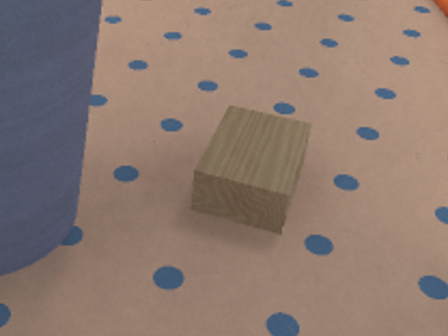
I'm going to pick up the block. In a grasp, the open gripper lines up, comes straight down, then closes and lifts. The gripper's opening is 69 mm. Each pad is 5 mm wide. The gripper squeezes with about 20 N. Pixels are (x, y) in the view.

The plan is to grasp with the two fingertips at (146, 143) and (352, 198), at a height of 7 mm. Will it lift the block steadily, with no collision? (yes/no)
yes
